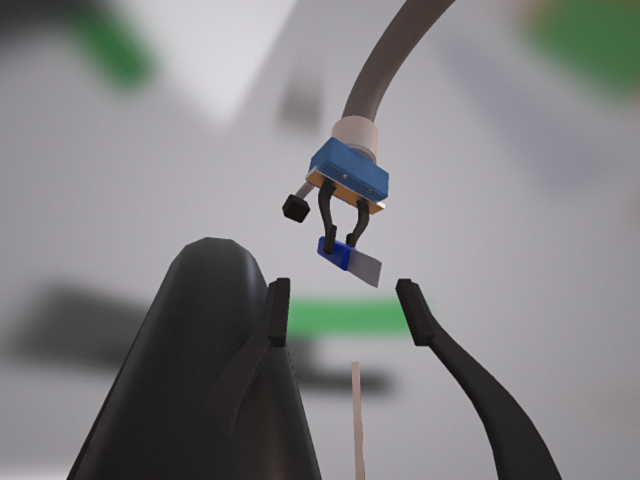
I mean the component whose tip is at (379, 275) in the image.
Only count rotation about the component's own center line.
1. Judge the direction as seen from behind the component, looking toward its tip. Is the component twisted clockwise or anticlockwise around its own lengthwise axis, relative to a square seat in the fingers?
Clockwise

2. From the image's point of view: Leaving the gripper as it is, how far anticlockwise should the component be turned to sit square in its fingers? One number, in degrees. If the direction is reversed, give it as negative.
-16

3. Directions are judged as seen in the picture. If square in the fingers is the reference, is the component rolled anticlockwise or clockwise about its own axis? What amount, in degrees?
16° anticlockwise

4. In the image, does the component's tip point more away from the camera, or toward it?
Toward
